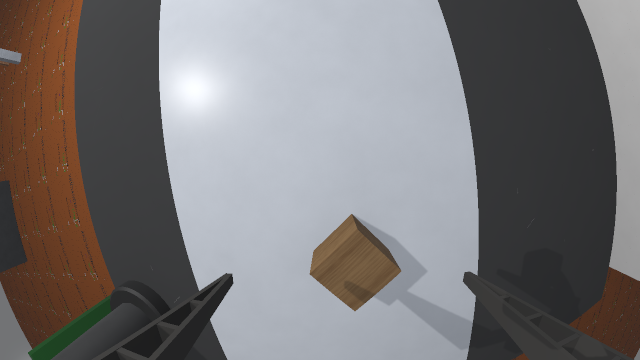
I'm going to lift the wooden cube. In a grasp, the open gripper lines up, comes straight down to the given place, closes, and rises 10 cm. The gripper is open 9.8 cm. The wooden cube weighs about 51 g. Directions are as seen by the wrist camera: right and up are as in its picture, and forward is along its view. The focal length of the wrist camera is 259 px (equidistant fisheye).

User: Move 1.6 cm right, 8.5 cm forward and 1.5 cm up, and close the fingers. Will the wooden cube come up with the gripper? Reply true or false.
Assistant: false

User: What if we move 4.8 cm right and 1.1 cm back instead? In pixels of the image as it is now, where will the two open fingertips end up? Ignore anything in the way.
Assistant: (353, 293) and (551, 267)

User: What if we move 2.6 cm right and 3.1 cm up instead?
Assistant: (293, 207) and (513, 204)

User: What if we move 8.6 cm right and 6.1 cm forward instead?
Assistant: (396, 243) and (514, 234)

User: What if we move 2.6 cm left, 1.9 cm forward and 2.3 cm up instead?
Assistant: (194, 216) and (397, 221)

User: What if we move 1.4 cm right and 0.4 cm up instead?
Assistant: (264, 272) and (488, 265)

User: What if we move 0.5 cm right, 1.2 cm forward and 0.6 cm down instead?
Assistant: (251, 281) and (457, 278)

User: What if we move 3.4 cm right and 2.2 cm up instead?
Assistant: (314, 229) and (523, 221)
